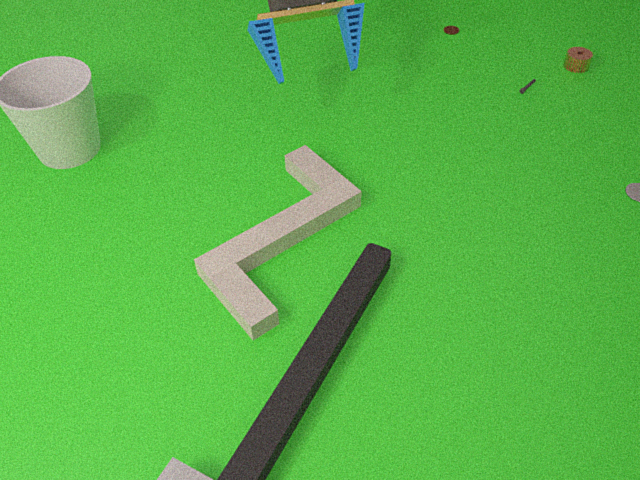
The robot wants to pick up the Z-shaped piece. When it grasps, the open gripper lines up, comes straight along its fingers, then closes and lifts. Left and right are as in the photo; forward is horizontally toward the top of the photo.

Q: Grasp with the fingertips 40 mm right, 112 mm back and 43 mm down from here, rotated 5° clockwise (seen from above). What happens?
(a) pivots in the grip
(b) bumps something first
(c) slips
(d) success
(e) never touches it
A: b
